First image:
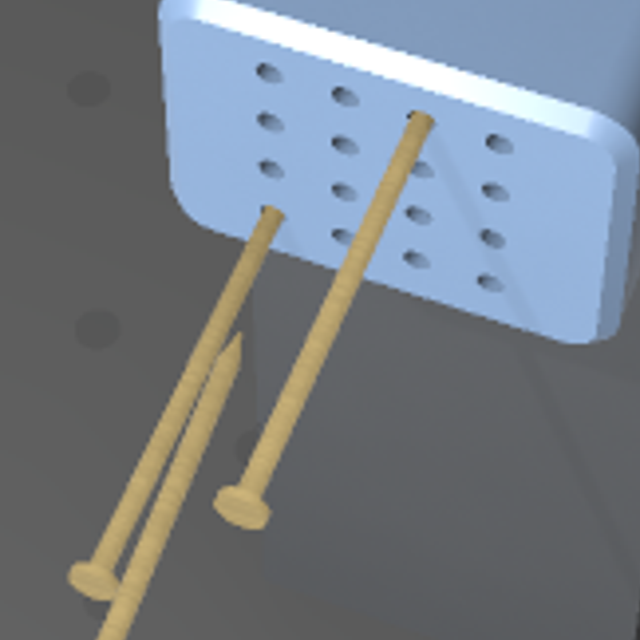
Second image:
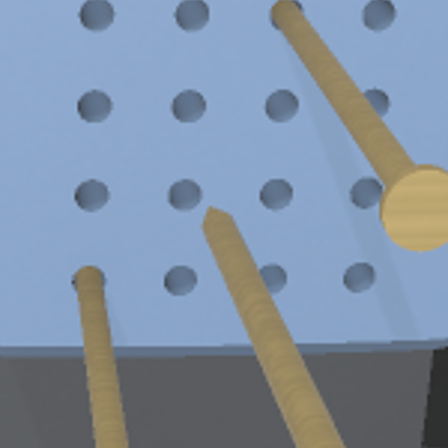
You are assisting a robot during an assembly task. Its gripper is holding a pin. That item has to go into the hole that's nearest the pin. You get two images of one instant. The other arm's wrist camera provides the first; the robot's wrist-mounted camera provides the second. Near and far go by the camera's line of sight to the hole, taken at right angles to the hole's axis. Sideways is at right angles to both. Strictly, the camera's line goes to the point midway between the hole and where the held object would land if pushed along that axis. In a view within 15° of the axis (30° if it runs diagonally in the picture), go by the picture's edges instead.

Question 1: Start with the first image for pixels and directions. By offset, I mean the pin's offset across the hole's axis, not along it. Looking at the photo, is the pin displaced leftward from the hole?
Yes
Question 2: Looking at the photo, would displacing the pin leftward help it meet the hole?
No
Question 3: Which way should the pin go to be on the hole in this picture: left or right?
right
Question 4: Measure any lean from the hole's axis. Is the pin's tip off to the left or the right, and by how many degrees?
The left, 2°
